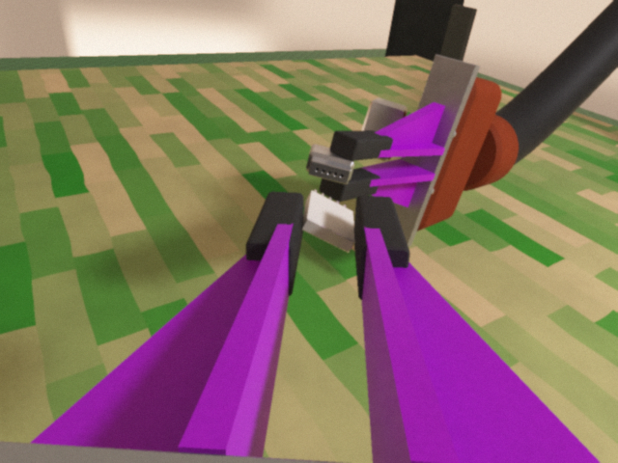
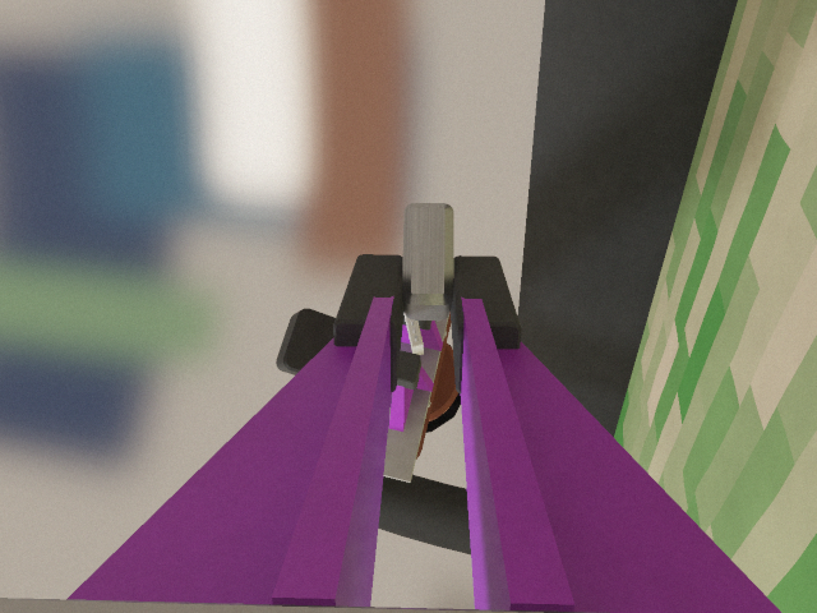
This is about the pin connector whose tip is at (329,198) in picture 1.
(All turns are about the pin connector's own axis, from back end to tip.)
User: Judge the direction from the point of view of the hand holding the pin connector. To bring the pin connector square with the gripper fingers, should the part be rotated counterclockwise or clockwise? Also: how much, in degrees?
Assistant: 26° counterclockwise
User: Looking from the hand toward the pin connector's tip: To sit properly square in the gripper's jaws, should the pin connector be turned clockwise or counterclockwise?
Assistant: Counterclockwise
